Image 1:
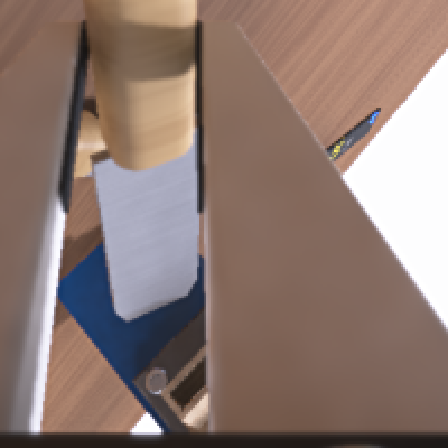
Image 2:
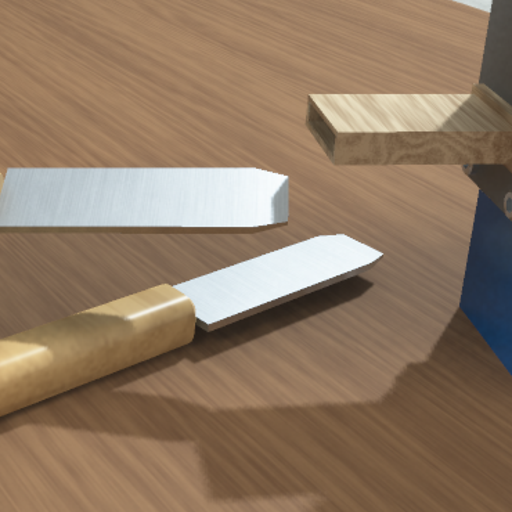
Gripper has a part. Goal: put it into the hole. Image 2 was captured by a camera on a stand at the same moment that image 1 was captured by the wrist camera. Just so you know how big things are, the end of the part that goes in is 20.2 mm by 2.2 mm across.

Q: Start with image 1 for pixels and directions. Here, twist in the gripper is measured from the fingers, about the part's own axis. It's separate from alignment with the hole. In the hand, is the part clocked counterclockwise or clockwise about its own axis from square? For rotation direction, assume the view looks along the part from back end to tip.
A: Counterclockwise
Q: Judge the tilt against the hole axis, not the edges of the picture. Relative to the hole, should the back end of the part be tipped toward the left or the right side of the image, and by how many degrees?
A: Toward the left side, 7 degrees
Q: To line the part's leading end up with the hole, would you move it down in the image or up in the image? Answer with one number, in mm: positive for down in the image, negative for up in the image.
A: +12.1
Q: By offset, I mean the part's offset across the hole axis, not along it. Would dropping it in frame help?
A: Yes
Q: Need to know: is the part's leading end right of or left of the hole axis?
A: Left
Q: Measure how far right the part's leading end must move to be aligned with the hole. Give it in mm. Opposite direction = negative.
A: +12.2
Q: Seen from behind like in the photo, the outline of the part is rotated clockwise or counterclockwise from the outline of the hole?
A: clockwise
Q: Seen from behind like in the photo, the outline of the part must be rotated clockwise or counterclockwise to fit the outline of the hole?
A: counterclockwise
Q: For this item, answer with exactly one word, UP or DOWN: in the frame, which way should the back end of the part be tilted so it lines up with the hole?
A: DOWN
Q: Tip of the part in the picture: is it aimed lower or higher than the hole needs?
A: lower
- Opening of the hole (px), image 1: (210, 364)
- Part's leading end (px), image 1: (156, 306)
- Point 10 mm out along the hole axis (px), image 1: (206, 358)
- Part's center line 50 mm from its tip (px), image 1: (150, 192)
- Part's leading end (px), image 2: (288, 200)
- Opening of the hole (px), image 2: (320, 128)
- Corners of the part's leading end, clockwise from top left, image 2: (288, 176), (288, 180), (288, 225), (288, 221)
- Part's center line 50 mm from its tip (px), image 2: (71, 199)
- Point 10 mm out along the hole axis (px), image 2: (277, 128)
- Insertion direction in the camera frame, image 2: [0.98, -0.02, 0.18]
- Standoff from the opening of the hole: 6.1 mm
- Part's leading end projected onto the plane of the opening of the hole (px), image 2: (314, 199)
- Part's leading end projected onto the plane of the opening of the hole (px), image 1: (160, 311)
